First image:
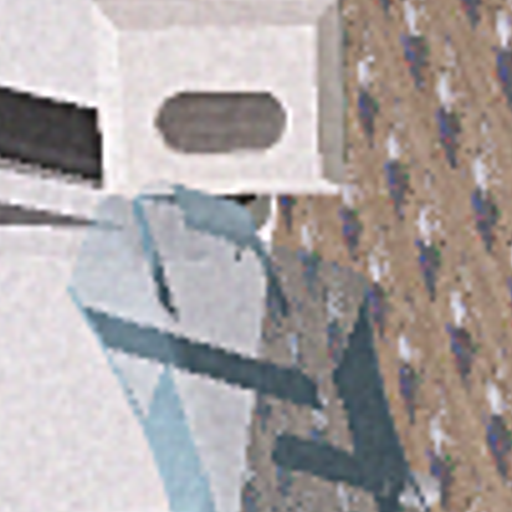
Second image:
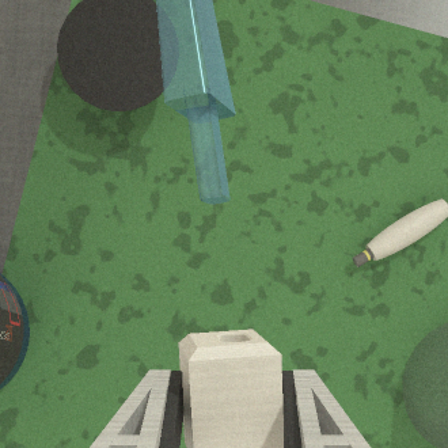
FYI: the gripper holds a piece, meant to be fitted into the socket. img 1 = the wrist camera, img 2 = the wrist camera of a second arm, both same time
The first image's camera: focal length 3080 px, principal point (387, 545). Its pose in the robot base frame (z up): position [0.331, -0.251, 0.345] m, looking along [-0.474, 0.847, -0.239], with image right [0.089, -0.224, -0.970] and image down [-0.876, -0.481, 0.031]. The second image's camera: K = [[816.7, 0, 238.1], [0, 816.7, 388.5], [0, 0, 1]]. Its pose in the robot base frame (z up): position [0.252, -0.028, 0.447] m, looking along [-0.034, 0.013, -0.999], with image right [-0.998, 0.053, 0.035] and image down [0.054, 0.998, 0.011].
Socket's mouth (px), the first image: (222, 122)
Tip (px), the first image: (192, 215)
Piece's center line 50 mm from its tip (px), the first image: (293, 492)
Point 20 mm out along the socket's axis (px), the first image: (210, 224)
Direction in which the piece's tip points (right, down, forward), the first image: [-0.17, -0.40, 0.90]
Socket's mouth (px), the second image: (234, 337)
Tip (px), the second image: (215, 200)
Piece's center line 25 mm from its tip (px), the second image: (193, 51)
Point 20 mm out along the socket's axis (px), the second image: (229, 223)
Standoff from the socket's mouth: 23.9 mm
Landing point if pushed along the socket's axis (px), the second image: (222, 338)
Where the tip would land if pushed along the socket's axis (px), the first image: (208, 94)
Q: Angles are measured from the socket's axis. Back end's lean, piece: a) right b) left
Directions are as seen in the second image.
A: b
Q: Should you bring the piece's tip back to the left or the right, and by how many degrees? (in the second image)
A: The left, 6°
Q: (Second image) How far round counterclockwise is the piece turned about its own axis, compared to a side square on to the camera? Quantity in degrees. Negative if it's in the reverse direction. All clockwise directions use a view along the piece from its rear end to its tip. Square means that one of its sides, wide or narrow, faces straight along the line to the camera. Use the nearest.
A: -15
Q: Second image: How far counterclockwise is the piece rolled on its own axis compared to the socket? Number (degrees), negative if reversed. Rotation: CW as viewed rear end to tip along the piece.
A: -23
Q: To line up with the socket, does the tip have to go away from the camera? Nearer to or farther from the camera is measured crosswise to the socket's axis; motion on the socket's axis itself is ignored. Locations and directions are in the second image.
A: Yes
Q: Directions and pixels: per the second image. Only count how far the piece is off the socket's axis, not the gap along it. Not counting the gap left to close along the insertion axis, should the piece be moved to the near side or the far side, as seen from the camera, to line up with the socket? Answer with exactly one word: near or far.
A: far
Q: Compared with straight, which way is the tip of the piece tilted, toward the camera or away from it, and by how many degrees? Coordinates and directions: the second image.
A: Toward the camera, 9°
